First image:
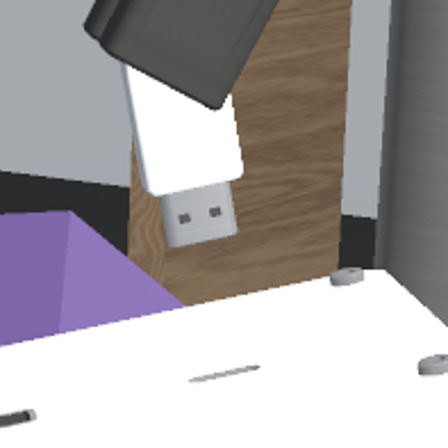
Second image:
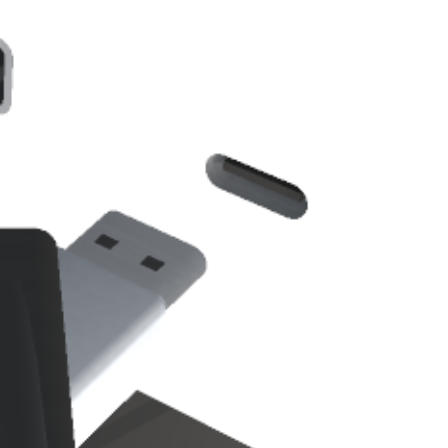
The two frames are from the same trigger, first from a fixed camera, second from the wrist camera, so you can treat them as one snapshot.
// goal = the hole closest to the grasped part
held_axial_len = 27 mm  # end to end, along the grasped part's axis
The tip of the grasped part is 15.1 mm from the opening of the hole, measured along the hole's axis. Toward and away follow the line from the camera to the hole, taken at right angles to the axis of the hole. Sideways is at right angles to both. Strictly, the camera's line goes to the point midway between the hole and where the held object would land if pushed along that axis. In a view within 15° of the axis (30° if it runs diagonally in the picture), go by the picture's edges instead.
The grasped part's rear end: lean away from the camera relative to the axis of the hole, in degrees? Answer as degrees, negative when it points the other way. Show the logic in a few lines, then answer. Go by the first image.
If it were straight, the grasped part would be seen about 79° from end-on
It's seen about 75° from end-on
Its rear end leans 79 - 75 = 4° closer to the camera, so its tip points farther from the camera
So: -4
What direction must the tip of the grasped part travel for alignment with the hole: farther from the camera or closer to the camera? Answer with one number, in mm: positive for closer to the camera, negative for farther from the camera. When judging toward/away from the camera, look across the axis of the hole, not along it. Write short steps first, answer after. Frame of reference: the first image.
The first image: tip at (203, 240), hole at (224, 373)
The second image: tip at (156, 241), hole at (255, 186)
Let g be the gap along the axis, d the offset away from the first image's camera, and s the offset to the right in the first image
s ≈ 0.3 mm
In the first image it looks 15.6 mm out along the axis: 0.97 g + 0.24 d = 15.6
In the second image it looks 7.1 mm out along the axis: 0.66 g - 0.67 d - 0.33 s = 7.1
Solving: g = 15.1 mm, d = 4.1 mm
So: 4.1
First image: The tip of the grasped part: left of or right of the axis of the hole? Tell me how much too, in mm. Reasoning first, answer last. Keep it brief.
Tip at (203, 240), hole at (224, 373)
Gap along the axis ≈ 15.1 mm
Pushed straight in, it lands at (225, 365)
Its miss has a component of 2.7 px right
Scale that way ≈ 8.55 px/mm
Offset = 2.7 / 8.55 = 0.3 mm
So: 0.3 mm right
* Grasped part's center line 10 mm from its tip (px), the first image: (188, 157)
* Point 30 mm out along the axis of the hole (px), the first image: (178, 120)
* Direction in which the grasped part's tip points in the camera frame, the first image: [0.19, 0.91, 0.36]
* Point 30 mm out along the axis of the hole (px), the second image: (11, 397)
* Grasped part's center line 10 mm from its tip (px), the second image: (68, 322)
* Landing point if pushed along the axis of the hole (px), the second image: (273, 142)
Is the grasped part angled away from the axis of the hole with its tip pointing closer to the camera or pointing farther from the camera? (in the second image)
Closer
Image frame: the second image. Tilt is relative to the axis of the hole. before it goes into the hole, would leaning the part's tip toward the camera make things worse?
yes
